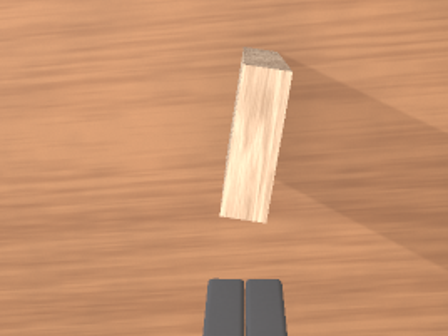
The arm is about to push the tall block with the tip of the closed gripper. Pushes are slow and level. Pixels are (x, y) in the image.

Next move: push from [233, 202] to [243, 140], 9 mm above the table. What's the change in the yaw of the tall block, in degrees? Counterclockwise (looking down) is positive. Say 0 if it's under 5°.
0
